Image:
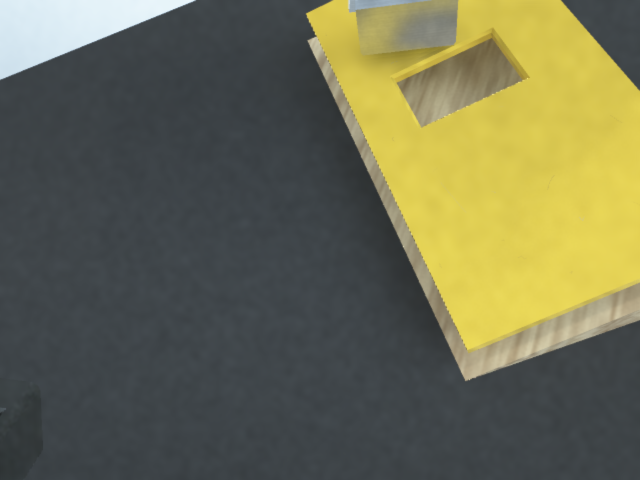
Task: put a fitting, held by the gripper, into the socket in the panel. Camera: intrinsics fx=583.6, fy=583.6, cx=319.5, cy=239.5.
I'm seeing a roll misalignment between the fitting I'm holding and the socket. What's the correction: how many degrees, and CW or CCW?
18° CCW
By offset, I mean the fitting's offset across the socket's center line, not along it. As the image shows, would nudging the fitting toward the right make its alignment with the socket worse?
No
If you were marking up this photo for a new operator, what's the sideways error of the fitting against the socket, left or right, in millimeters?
Left, 10.3 mm
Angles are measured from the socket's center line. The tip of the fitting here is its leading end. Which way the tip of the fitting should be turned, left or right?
It should be turned to the right.
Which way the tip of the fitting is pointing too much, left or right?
It points too much to the left.
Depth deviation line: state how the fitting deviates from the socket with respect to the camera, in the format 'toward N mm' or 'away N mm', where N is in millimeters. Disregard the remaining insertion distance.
away 16.7 mm
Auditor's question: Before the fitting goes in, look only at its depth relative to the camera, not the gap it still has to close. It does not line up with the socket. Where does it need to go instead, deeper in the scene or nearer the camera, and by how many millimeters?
Nearer the camera, 16.7 mm
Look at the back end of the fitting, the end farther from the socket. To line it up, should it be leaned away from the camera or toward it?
Toward it
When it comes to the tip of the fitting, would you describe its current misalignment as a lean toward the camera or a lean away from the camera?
Toward
